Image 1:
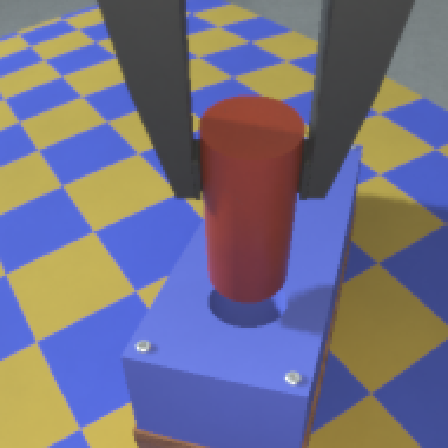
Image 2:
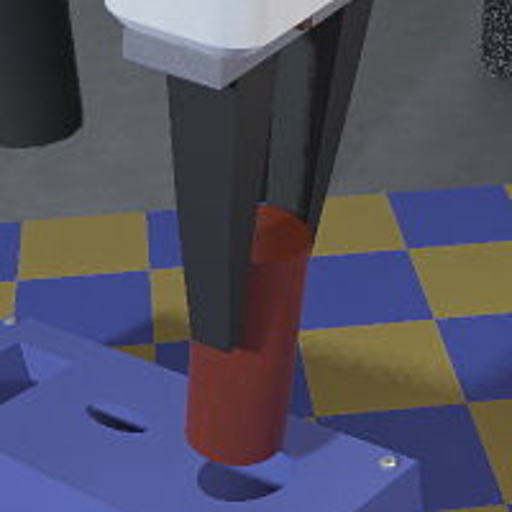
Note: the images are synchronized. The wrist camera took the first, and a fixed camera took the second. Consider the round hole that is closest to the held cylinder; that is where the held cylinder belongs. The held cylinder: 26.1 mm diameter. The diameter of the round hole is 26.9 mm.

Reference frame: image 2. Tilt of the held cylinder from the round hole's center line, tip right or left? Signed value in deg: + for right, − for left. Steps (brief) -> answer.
Tip at (234, 433)
50 mm back along its center line: (251, 268)
If it were straight, that would be at (199, 256)
The difference has a component of 47.8 px right
At about 4.25 px/mm, that's 47.8 / 4.25 = 11.2 mm
Its rear end leans asin(11.2 / 50) = 13° that way, so its tip points left
Answer: -13

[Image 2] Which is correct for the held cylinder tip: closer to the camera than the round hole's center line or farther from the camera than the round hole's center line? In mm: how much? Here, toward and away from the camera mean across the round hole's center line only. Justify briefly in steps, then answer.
Image 2: tip at (234, 433), round hole at (246, 471)
Image 1: tip at (247, 269), round hole at (247, 300)
Let g be the gap along the axis, d the offset away from image 2's camera, and s the offset to the right in image 2
s ≈ -1.1 mm
In image 2 it looks 10.5 mm out along the axis: 0.83 g + 0.55 d = 10.5
In image 1 it looks -0.1 mm across the axis (right is positive): 0.81 d + 0.59 s = -0.1
Solving: g = 12.2 mm, d = 0.7 mm
Answer: farther, 0.7 mm

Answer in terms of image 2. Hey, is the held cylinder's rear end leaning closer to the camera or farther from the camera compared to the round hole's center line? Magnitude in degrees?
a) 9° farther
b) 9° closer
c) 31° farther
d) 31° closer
b
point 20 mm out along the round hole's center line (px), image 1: (248, 252)
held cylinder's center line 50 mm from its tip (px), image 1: (251, 154)
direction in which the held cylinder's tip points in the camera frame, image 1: [0.00, 0.54, 0.84]
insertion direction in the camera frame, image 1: [0.00, 0.75, 0.66]
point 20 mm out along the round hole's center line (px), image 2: (234, 408)
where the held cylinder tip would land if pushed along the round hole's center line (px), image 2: (242, 471)
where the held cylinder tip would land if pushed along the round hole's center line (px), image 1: (247, 298)
